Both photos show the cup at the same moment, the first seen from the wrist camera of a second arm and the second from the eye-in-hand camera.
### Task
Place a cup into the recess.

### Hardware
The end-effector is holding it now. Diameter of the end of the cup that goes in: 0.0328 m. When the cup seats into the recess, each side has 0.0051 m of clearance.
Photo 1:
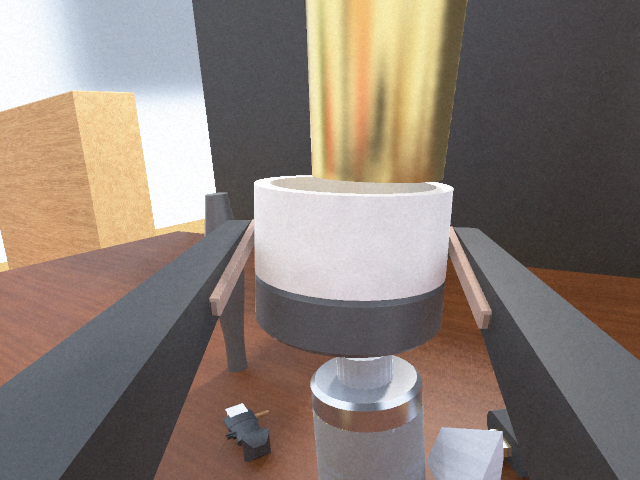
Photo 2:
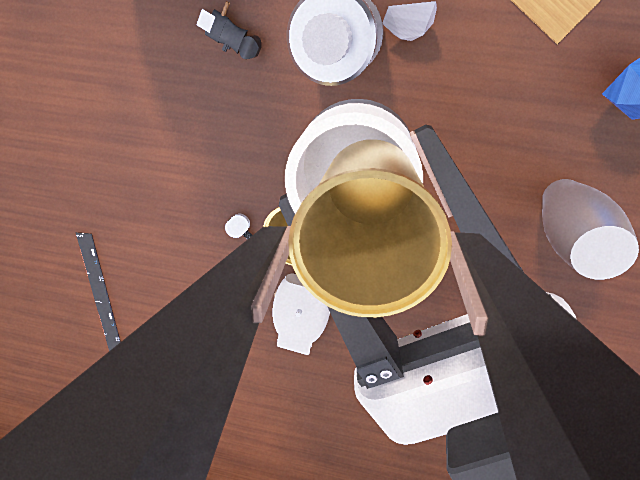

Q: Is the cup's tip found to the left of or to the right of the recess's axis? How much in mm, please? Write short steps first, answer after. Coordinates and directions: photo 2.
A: Tip at (370, 184), recess at (352, 183)
Gap along the axis ≈ 2.3 mm
Pushed straight in, it lands at (370, 182)
Its miss has a component of 17.9 px right
Scale that way ≈ 2.71 px/mm
Offset = 17.9 / 2.71 = 6.6 mm
Final answer: 6.6 mm right
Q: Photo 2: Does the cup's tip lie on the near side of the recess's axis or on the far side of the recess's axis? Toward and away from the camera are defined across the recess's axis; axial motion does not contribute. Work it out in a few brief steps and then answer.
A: Photo 2: tip at (370, 184), recess at (352, 183)
Photo 1: tip at (376, 176), recess at (352, 183)
Let g be the gap along the axis, d the offset away from photo 2's camera, and s the offset to the right in photo 2
s ≈ 6.6 mm
In photo 2 it looks -0.5 mm out along the axis: 0.3 g + 0.95 d - 0.06 s = -0.5
In photo 1 it looks 2.0 mm out along the axis: 0.99 g - 0.09 d - 0.05 s = 2.0
Solving: g = 2.3 mm, d = -0.8 mm
Final answer: near side
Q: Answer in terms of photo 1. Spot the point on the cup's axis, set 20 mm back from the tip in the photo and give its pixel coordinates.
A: (380, 94)
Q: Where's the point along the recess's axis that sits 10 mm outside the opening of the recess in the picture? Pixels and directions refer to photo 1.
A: (353, 144)
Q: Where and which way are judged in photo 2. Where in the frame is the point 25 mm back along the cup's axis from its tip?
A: (369, 208)
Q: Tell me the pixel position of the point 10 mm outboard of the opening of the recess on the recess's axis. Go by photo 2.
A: (351, 191)
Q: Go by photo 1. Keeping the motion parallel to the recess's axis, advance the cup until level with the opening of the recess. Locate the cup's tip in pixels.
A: (376, 185)
